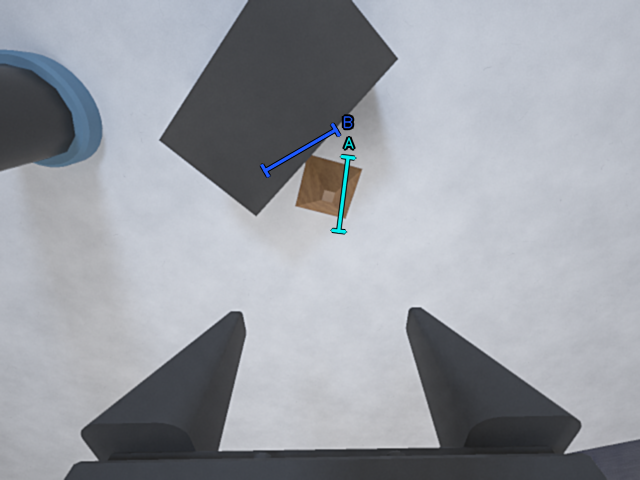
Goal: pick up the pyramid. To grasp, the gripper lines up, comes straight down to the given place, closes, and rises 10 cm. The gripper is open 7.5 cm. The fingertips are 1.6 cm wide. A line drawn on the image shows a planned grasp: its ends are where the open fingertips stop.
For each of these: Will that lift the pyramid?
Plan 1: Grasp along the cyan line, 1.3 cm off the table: No
